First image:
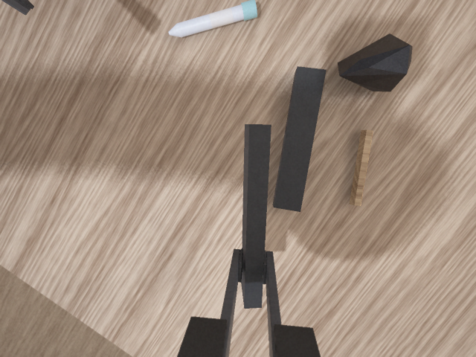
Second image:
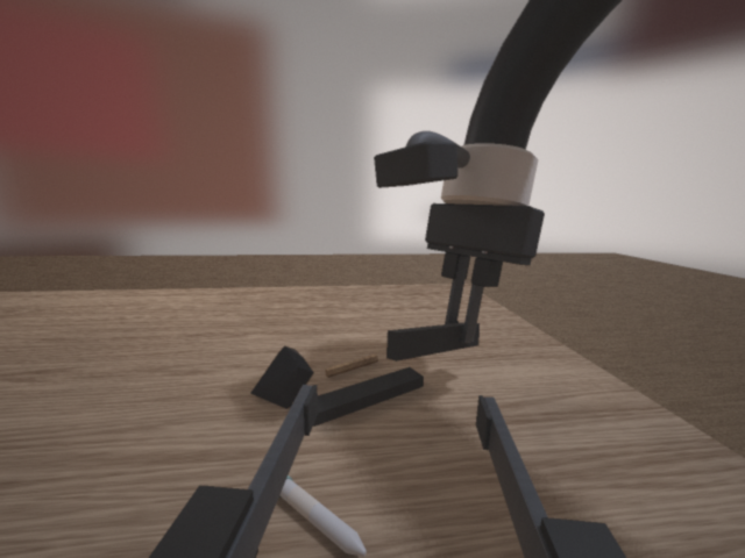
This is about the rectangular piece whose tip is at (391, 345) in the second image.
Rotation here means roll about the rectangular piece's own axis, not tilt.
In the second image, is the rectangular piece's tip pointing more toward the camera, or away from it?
toward

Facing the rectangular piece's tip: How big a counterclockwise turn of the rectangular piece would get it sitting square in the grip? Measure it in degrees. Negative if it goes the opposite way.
-9

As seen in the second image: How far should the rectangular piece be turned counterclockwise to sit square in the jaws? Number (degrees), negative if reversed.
-9

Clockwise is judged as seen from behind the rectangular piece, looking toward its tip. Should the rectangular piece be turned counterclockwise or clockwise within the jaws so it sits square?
counterclockwise

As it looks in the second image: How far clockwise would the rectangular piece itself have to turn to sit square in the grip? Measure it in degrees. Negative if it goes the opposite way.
9
